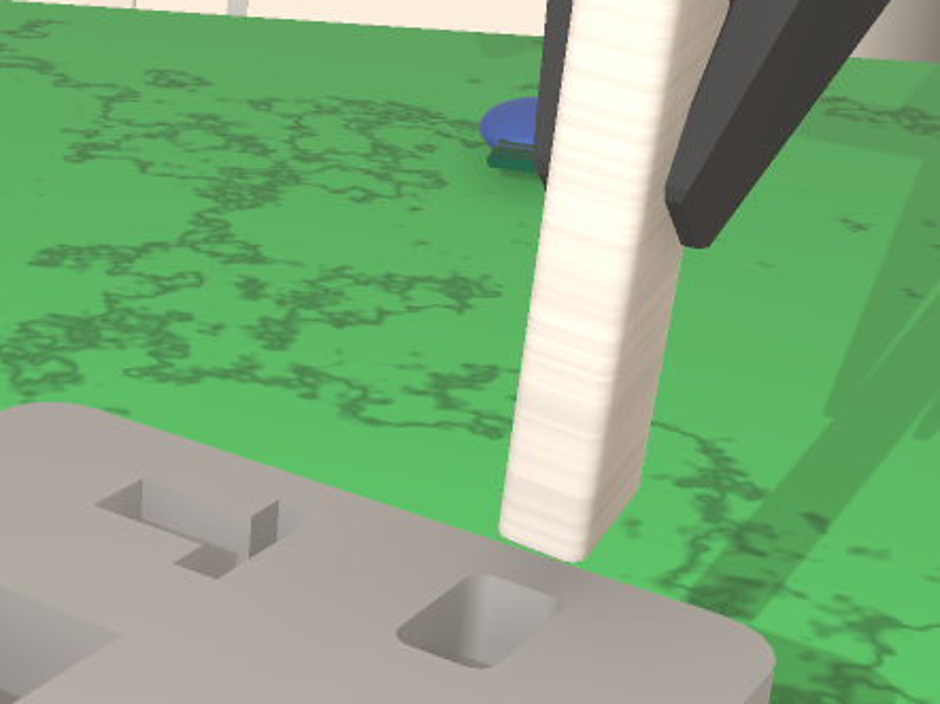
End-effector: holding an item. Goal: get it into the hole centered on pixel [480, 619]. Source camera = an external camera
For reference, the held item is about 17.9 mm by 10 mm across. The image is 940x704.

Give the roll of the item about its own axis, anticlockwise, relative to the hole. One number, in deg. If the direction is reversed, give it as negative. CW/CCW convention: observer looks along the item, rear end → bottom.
+3
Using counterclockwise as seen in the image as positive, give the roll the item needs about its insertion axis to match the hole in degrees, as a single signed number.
-3
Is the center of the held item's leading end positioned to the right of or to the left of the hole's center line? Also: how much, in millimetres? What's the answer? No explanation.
right, 7.8 mm
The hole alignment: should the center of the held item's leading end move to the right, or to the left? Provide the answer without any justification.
left
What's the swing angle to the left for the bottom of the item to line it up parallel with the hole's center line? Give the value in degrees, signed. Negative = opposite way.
-1
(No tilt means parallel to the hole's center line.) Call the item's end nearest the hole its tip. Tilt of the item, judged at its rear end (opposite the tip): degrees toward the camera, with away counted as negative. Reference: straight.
11°
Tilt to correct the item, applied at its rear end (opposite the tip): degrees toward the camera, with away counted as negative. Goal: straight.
-11°
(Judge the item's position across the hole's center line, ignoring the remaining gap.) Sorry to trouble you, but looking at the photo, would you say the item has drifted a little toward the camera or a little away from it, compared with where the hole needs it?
away
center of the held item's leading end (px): (568, 511)
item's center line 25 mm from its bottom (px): (601, 314)
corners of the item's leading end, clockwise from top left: (562, 460), (636, 487), (575, 566), (498, 536)
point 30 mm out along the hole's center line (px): (512, 349)
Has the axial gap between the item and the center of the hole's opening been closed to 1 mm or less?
no
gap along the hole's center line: 6.9 mm
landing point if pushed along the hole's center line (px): (561, 568)
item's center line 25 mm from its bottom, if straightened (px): (597, 294)
